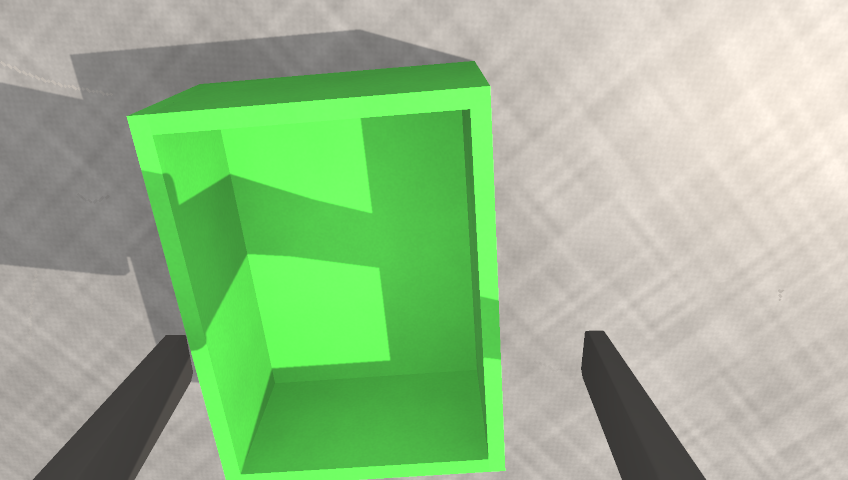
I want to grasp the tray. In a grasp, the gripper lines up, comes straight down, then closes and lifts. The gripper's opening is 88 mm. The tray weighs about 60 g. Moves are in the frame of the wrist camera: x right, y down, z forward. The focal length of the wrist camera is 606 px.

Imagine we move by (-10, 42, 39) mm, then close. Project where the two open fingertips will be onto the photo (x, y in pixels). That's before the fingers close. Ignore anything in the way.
(206, 473) and (511, 470)

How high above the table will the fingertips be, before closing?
23 mm

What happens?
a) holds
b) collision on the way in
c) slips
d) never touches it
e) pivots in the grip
d

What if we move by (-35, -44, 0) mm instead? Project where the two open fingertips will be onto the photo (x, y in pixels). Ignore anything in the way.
(34, 159) and (426, 155)

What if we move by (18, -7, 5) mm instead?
(273, 318) and (652, 314)
